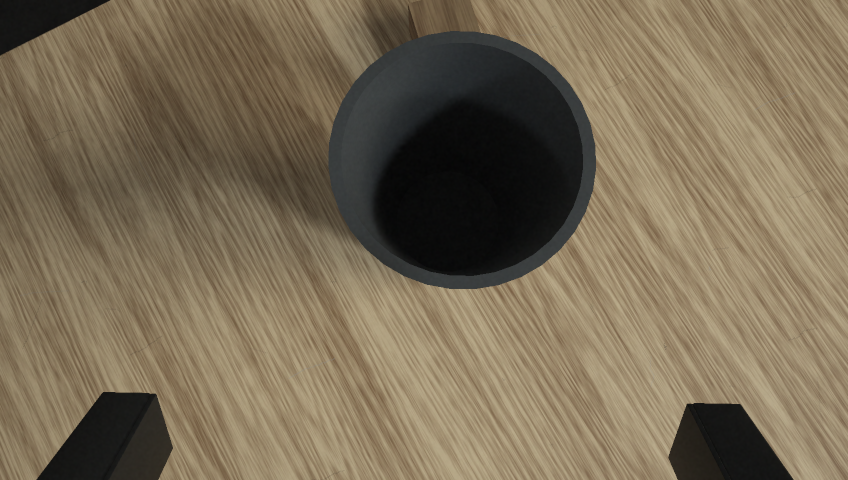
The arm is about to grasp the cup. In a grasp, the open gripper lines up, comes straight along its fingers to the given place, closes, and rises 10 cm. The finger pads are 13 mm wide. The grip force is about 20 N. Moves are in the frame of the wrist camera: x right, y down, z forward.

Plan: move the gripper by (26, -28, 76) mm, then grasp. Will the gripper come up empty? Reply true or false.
true

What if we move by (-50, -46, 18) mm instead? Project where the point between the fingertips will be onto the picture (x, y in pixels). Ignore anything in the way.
(168, 158)

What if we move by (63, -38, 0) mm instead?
(803, 196)
